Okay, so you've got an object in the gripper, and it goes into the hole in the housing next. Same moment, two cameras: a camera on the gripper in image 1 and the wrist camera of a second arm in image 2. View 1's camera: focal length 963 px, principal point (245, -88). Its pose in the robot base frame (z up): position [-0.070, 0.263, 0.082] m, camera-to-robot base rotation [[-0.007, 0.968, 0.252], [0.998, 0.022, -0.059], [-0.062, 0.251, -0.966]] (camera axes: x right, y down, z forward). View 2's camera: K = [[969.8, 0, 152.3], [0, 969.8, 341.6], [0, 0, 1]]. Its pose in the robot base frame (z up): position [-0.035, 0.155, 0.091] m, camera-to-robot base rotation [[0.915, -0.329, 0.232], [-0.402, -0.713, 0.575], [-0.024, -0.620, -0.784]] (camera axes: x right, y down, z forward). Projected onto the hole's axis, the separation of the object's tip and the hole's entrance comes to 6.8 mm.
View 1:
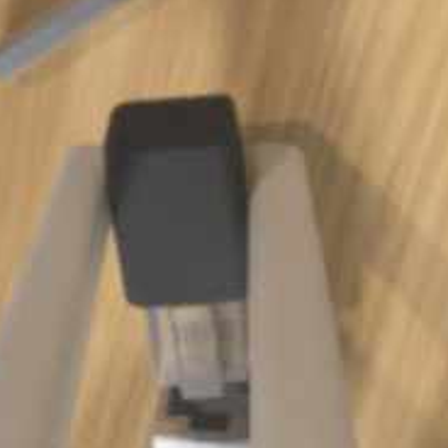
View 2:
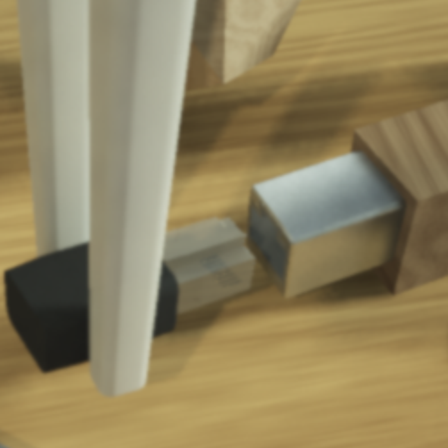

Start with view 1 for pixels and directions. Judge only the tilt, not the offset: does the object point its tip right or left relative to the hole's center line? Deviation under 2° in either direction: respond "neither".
Right
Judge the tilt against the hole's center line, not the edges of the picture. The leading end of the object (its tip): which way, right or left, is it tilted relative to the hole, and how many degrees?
Right, 6°
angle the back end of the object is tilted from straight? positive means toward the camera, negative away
+6°
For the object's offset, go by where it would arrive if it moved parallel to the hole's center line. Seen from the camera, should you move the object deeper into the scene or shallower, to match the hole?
Deeper
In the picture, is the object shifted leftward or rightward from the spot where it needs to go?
It's shifted leftward.
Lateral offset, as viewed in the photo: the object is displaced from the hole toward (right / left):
Left
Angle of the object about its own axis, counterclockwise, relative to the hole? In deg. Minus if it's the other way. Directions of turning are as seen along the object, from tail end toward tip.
4
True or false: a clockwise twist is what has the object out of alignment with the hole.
False
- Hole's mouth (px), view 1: (212, 398)
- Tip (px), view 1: (204, 364)
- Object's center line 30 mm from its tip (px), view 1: (177, 174)
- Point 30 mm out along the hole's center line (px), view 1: (212, 199)
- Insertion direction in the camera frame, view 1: [-0.01, 0.97, 0.25]
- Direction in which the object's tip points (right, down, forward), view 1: [0.09, 0.93, 0.36]
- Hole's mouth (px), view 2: (267, 243)
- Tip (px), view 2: (233, 252)
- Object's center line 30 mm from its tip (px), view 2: (68, 307)
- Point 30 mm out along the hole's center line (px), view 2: (101, 300)
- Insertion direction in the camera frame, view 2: [0.92, -0.33, 0.23]
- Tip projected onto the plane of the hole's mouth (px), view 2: (270, 239)
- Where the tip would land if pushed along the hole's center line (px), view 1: (204, 408)
